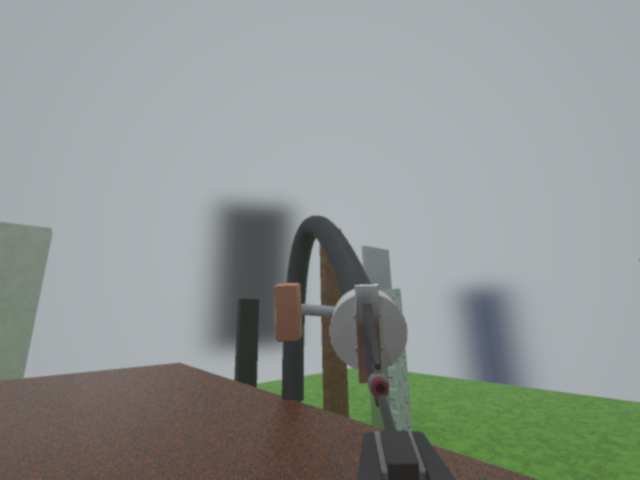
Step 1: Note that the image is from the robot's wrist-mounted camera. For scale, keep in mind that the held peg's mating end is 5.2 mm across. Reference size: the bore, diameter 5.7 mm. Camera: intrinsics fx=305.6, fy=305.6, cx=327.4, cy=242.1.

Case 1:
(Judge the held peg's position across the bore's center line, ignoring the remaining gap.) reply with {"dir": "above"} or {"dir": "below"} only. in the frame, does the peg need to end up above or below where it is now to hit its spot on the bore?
{"dir": "above"}
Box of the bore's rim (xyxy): [375, 383, 385, 394]
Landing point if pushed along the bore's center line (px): (381, 395)
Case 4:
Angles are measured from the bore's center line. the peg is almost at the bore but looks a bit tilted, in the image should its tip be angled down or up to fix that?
its tip should be angled down.
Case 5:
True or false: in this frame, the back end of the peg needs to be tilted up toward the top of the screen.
True
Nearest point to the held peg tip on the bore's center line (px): (381, 392)
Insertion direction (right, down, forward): [0.09, 0.29, 0.95]
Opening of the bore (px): (380, 388)
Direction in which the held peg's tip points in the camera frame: [0.04, -0.02, 1.00]
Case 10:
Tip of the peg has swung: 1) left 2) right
1
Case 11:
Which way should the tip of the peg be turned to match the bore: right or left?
Right
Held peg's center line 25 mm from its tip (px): (390, 428)
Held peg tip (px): (382, 399)
